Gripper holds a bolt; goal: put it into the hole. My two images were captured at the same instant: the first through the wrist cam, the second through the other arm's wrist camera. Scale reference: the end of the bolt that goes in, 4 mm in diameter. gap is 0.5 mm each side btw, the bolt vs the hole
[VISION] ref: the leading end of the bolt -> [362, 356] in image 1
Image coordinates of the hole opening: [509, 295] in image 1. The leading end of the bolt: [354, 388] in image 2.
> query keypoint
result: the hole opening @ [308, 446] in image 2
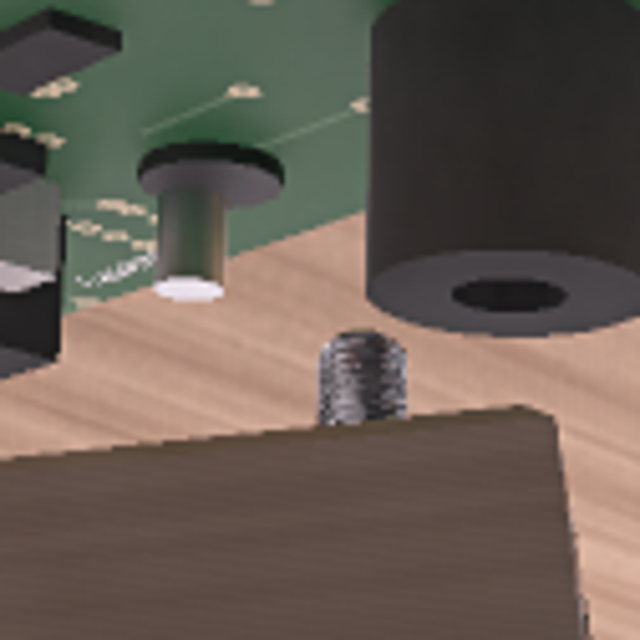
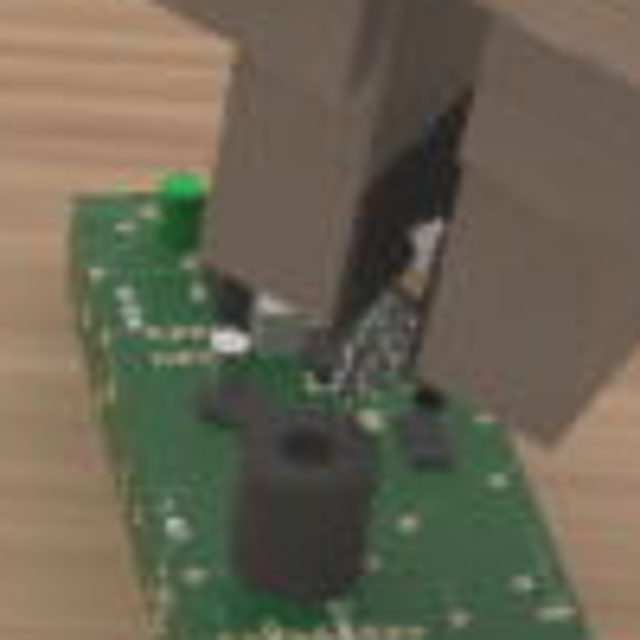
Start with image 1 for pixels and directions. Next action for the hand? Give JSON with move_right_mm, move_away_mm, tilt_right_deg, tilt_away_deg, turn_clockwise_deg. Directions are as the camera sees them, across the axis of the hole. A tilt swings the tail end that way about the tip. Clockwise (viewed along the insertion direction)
{"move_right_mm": 6.4, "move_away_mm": 0.1, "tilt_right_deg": -1, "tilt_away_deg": 22, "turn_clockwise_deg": 0}
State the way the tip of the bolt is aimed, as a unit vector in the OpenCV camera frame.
[0.11, -0.72, 0.68]
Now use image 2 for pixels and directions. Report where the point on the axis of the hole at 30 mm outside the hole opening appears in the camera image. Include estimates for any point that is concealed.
[339, 151]
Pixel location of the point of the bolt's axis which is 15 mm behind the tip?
[422, 282]
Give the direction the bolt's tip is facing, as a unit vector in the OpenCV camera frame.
[-0.38, 0.53, 0.76]
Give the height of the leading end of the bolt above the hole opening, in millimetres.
3.0 mm
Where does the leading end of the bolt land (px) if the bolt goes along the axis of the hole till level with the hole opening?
[351, 415]
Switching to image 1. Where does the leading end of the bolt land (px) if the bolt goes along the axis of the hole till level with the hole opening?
[364, 291]
